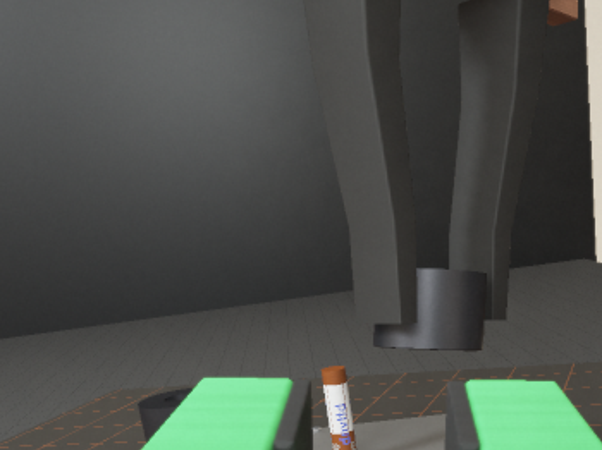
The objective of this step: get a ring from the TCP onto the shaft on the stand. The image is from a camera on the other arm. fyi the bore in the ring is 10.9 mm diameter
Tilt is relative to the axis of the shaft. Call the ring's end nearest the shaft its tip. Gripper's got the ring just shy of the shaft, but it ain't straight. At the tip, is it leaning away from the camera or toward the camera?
Toward
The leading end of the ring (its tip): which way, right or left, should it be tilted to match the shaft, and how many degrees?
Right, 9.2°
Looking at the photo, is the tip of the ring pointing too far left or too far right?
It's pointing too far left.
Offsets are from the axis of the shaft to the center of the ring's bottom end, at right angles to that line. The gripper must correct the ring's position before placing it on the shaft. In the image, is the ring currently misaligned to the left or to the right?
To the right
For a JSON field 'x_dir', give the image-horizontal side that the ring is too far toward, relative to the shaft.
right
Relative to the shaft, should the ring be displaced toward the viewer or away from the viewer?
Away from the viewer
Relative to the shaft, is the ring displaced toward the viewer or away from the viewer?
Toward the viewer
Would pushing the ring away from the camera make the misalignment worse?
No
